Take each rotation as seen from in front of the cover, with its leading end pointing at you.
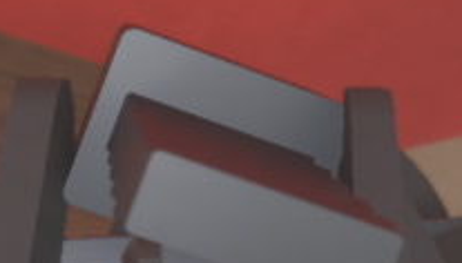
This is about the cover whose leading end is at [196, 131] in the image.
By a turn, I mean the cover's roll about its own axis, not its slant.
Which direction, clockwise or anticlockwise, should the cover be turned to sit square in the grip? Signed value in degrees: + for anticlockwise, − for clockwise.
-19
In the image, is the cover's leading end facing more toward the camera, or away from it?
away
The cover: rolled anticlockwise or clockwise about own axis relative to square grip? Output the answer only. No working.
anticlockwise
